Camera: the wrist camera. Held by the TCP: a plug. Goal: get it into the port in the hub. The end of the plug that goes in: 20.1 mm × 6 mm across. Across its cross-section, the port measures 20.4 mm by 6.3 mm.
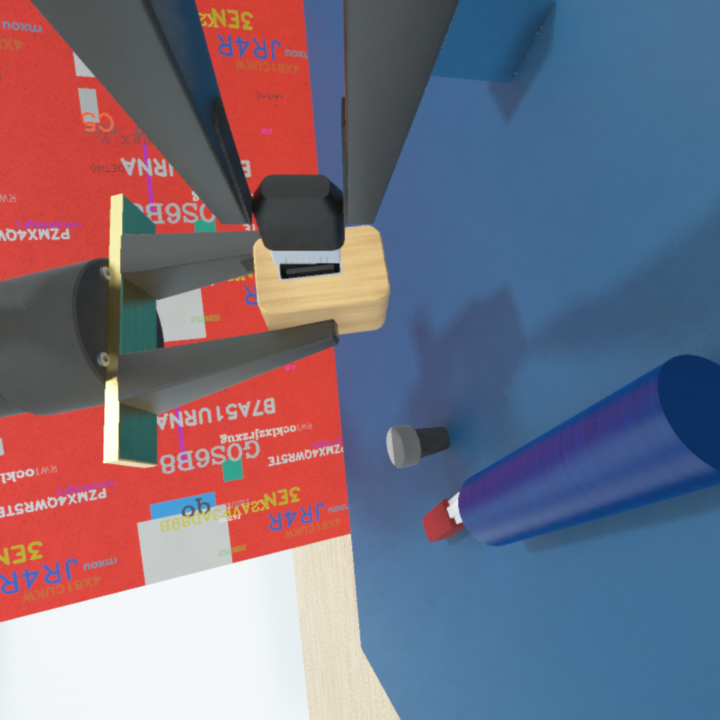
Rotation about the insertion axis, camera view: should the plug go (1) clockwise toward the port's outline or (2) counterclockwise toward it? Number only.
2

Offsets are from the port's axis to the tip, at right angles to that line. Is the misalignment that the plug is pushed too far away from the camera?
No

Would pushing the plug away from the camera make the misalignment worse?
No
